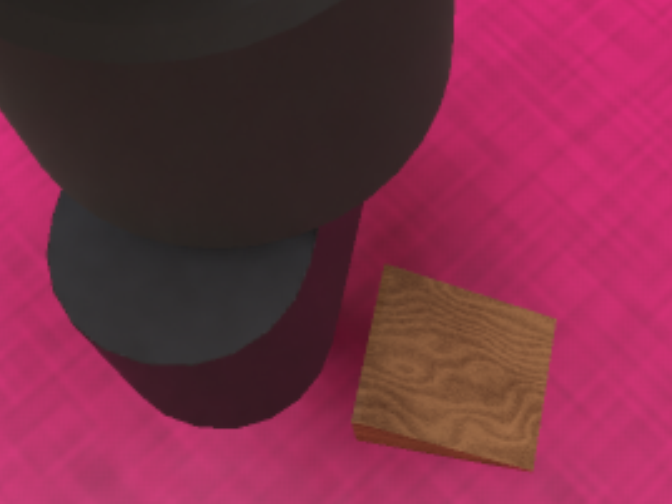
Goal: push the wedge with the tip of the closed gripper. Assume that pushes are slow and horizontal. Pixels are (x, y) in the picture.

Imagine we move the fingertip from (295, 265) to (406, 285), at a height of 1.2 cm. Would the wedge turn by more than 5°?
Yes.
